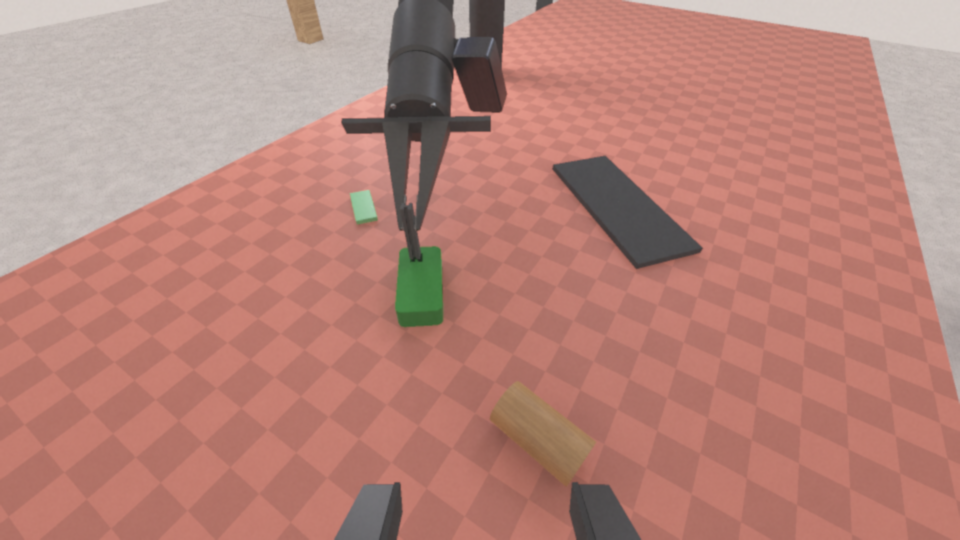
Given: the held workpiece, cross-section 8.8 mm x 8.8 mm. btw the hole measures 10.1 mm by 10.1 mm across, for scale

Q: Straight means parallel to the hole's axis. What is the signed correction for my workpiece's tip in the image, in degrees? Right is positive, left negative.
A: -2°
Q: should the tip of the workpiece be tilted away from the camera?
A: yes
